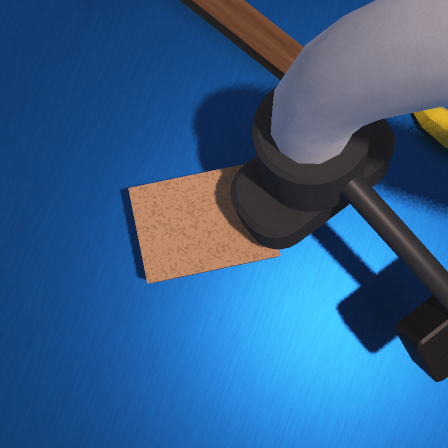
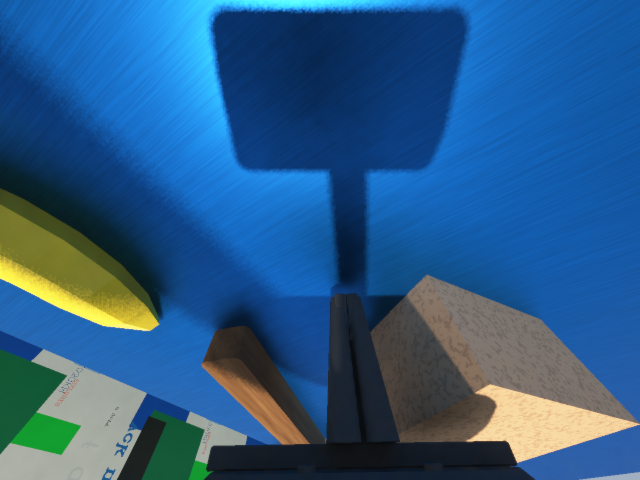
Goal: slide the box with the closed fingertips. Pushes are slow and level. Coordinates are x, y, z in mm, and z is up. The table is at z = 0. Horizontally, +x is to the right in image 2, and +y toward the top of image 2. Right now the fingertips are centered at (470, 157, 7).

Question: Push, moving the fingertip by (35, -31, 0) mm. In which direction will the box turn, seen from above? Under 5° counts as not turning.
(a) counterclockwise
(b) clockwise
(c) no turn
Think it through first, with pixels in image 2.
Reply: The push goes from (345, 298) to (401, 334).
In image 2, it goes mostly right.
The center of mass is at (471, 373). Projected to the push's height, it's at (453, 340).
The push's line passes below the center of mass.
Pushing right, below the center of mass, turns it counterclockwise.
Answer: a
